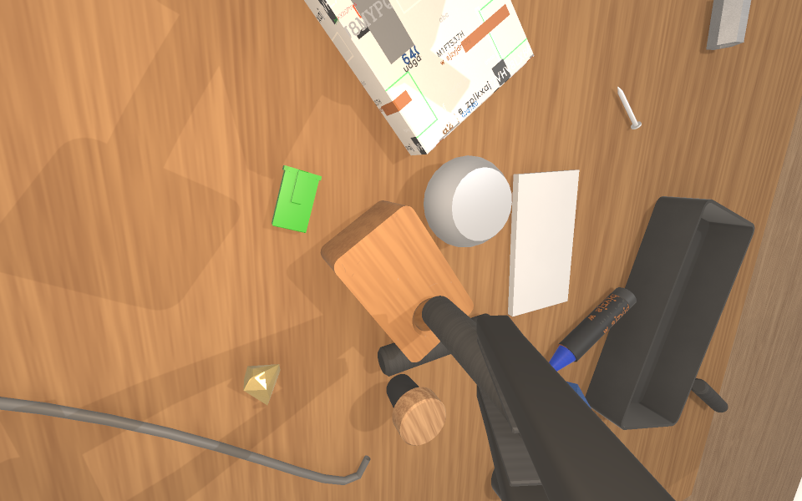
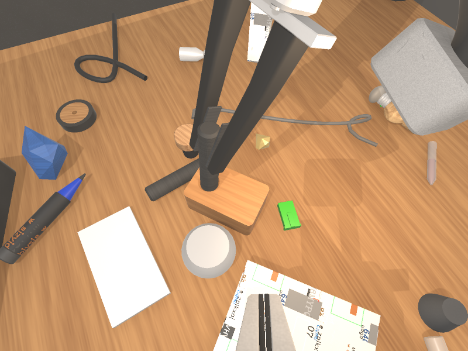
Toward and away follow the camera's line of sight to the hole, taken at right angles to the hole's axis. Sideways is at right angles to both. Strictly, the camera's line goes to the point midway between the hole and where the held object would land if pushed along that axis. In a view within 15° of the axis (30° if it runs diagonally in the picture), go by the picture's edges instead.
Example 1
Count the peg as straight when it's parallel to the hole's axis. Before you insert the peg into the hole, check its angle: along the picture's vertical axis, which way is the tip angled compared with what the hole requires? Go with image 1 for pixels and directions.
Up
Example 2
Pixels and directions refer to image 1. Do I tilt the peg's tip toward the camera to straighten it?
Yes.
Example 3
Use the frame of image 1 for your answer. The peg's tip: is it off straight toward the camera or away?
Away, by 2°.
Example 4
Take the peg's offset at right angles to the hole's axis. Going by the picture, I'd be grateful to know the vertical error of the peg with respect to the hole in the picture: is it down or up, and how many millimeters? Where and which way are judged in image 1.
Up, 4.4 mm
